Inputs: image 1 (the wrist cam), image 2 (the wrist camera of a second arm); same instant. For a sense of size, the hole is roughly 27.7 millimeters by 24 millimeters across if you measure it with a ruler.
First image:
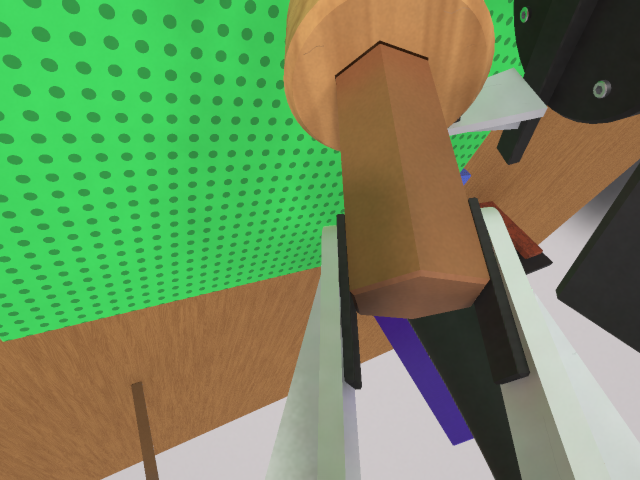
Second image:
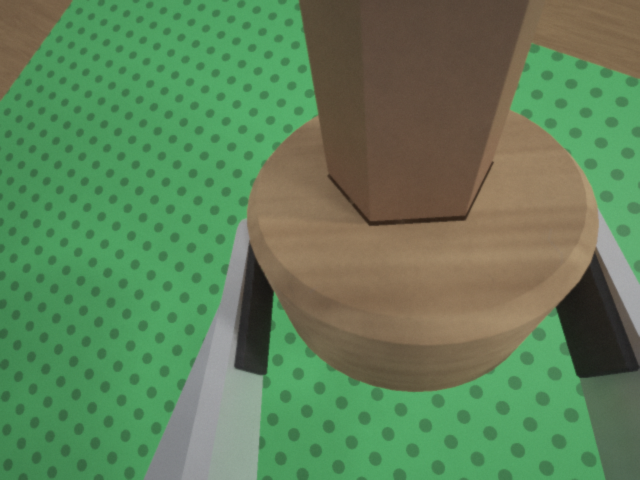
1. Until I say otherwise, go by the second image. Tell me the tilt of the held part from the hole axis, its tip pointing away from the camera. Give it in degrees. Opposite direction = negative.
0
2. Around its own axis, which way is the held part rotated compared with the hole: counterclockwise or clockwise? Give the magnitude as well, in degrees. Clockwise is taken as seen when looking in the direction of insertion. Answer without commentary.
0°
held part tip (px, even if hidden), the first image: (381, 90)
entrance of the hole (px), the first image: (381, 89)
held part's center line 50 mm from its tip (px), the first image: (407, 251)
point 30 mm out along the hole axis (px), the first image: (395, 174)
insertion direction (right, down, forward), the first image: [-0.02, -0.88, 0.48]
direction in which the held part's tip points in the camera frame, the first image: [-0.02, -0.88, 0.48]
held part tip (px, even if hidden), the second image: (407, 168)
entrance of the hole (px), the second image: (407, 169)
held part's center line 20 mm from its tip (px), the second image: (417, 43)
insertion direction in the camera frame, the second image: [0.15, 0.60, 0.79]
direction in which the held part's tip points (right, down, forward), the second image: [0.15, 0.60, 0.79]
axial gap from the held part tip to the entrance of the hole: 0 mm
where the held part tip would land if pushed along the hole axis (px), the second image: (407, 169)
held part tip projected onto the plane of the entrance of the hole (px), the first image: (381, 89)
